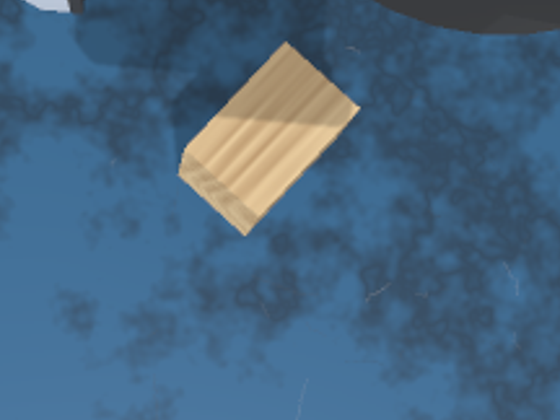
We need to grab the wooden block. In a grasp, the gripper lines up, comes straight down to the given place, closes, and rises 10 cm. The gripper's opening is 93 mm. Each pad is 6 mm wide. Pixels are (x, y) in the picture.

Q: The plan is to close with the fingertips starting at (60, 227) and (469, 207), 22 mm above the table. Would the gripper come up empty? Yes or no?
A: Yes
